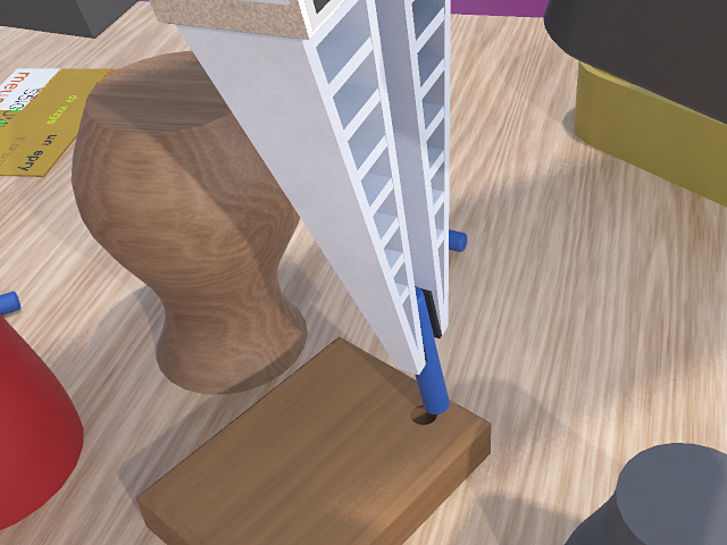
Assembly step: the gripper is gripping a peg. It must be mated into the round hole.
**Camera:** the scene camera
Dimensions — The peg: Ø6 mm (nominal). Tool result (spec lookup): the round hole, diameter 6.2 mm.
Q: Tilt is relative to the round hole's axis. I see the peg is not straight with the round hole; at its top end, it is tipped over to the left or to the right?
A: It is tipped to the left.
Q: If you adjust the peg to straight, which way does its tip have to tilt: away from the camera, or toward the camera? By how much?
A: Toward the camera, 7 degrees
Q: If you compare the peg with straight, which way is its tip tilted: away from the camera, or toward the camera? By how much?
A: Away from the camera, 7 degrees
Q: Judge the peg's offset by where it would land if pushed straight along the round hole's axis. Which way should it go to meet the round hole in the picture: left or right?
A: Left
